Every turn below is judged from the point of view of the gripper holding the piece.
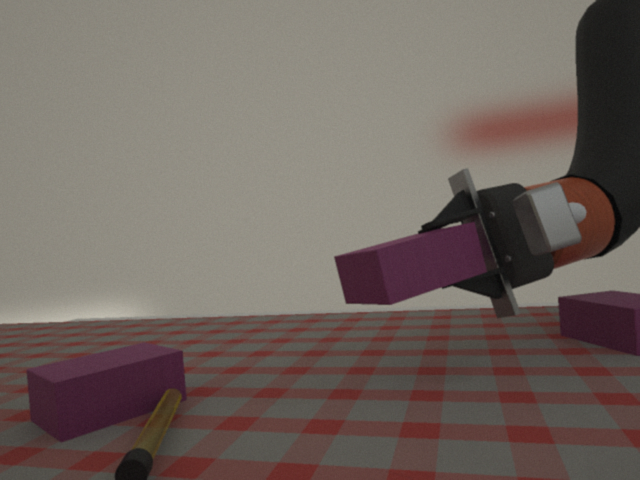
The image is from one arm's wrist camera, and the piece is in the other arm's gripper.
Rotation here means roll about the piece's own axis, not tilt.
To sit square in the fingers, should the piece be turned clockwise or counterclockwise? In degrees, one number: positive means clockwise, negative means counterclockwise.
+9
